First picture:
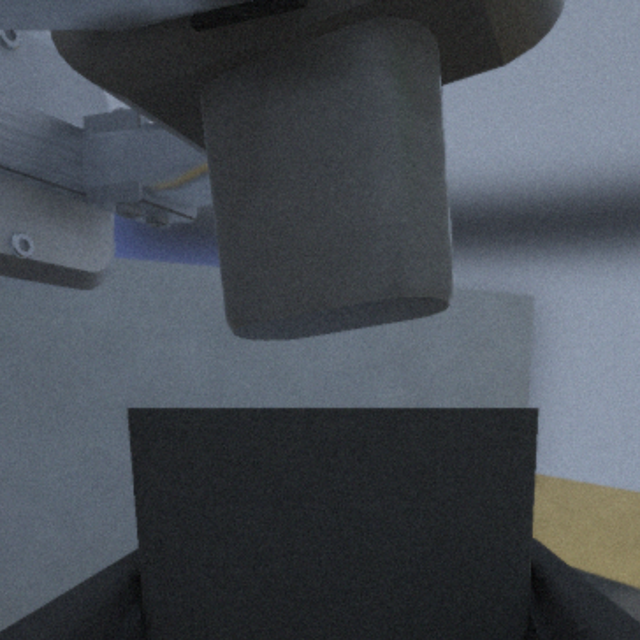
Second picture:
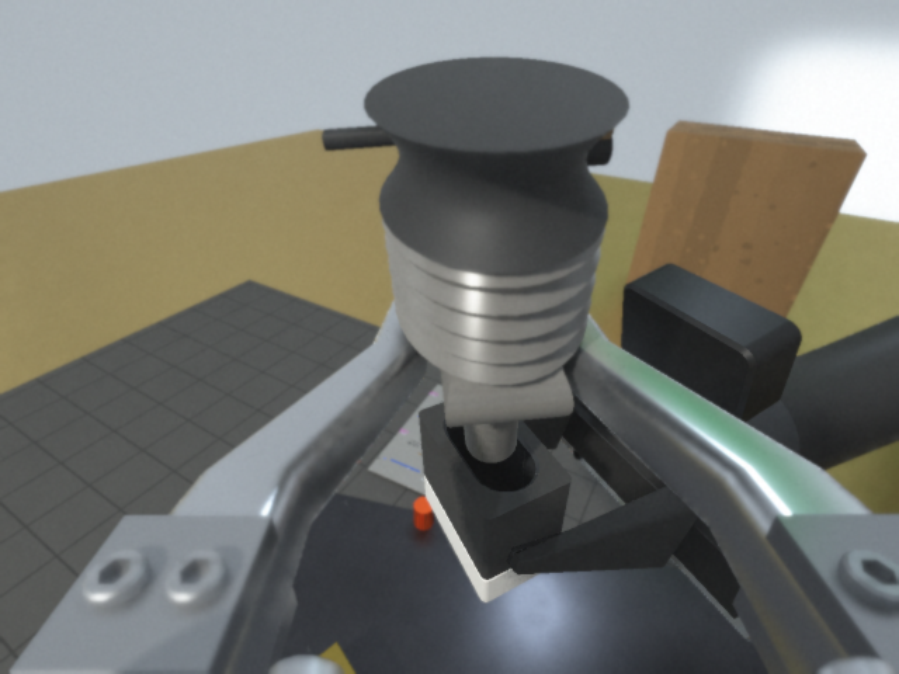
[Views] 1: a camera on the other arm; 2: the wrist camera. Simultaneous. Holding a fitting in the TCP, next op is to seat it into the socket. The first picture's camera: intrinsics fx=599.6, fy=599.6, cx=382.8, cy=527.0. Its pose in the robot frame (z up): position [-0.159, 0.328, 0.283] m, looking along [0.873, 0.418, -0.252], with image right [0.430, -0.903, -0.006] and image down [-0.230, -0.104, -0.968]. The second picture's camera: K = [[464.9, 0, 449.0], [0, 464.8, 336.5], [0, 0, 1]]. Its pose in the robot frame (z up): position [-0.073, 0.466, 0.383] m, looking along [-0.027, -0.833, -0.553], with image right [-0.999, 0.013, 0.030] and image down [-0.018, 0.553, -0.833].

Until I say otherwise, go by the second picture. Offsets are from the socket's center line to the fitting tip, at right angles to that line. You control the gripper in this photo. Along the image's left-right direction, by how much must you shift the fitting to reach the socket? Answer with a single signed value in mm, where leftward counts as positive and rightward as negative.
-1.0 mm

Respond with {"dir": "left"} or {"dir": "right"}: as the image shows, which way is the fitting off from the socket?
{"dir": "left"}

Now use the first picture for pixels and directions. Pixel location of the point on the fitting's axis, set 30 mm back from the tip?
[314, 68]

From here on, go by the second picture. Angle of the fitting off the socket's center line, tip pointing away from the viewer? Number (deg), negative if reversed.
6

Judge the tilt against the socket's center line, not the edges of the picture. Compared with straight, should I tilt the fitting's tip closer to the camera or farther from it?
Closer to the camera.

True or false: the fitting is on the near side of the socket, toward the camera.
True

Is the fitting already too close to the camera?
Yes

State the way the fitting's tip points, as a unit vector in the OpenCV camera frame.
[0.04, 0.76, 0.65]

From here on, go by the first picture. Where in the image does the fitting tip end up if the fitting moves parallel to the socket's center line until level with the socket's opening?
[338, 407]

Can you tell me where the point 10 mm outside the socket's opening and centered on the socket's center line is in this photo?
[339, 327]

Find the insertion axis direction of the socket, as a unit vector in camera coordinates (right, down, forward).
[0.00, 0.98, 0.19]

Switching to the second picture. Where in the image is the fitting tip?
[486, 419]

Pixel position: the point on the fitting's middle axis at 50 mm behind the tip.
[487, 271]

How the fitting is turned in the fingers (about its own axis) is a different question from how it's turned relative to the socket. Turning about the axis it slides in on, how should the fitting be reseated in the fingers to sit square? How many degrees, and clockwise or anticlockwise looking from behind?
5 degrees clockwise

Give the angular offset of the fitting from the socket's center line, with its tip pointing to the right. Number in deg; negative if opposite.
1

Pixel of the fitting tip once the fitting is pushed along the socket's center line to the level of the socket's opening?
[485, 445]

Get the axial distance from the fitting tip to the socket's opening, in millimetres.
11.0 mm

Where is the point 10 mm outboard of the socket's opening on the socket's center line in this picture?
[489, 419]

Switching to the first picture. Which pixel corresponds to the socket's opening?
[340, 407]

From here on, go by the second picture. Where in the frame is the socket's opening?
[488, 442]

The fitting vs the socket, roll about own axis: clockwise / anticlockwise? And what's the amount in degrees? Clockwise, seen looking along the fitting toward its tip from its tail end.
Clockwise, 22 deg

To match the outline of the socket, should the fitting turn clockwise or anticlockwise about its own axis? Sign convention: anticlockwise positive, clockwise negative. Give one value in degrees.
22

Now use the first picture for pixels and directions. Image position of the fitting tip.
[337, 321]
